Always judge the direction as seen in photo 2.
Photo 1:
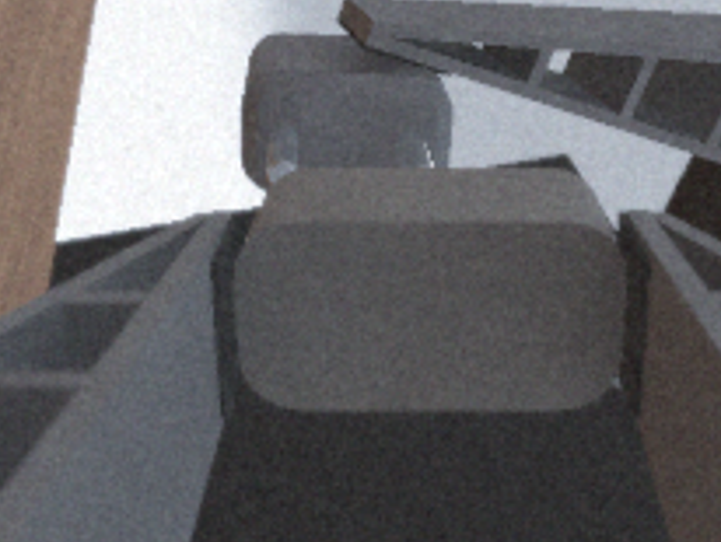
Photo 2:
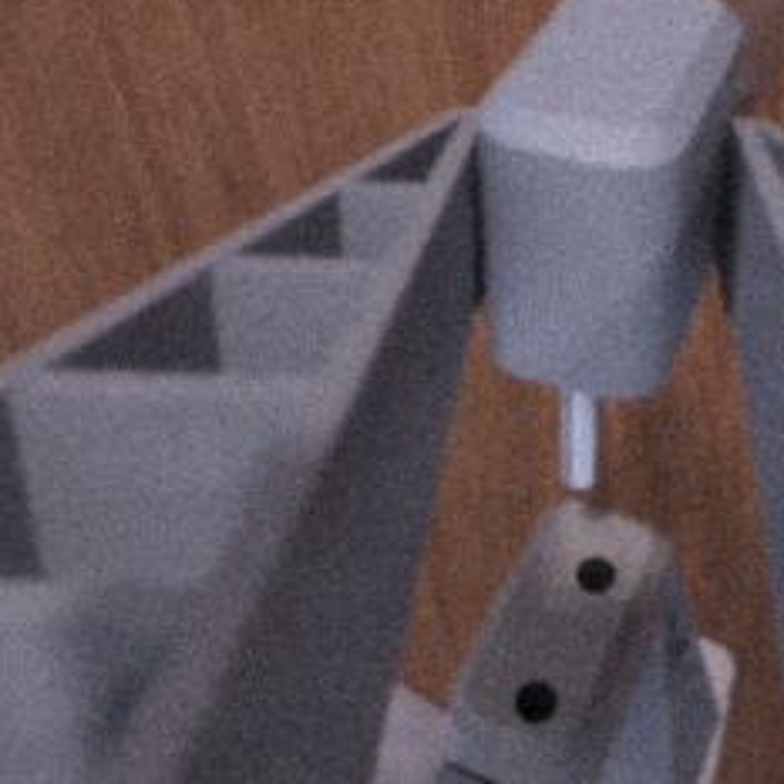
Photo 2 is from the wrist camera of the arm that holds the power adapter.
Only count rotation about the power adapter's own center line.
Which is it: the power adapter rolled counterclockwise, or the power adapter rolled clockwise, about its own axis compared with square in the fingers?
Clockwise
